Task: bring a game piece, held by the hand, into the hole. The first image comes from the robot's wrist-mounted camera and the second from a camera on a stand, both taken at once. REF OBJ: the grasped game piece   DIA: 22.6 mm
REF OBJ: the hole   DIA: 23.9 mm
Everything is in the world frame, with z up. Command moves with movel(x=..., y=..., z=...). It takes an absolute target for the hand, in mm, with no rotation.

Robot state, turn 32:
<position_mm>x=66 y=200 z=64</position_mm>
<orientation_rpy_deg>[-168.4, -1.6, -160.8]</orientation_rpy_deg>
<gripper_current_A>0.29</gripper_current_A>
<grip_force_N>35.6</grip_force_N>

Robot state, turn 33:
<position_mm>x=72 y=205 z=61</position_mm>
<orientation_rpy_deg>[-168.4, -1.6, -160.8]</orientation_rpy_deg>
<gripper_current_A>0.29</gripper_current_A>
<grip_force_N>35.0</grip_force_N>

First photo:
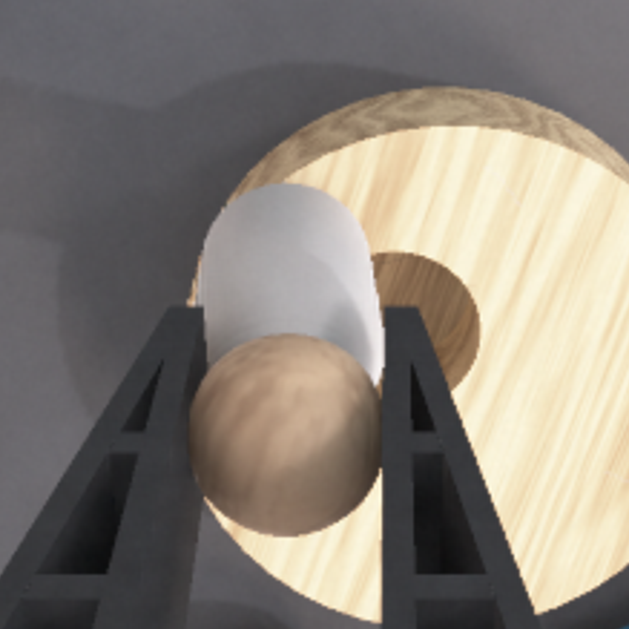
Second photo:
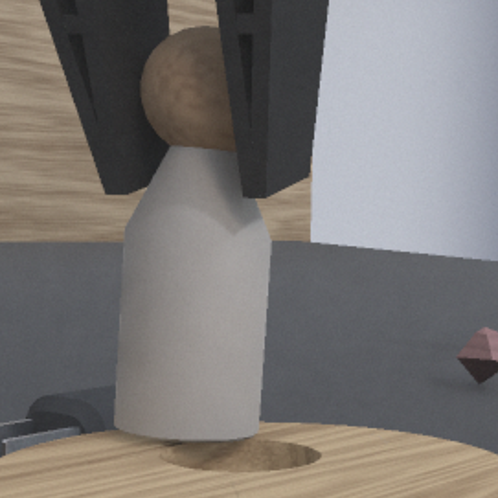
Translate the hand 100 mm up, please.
movel(x=72, y=205, z=161)
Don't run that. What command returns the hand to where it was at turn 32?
movel(x=66, y=200, z=64)
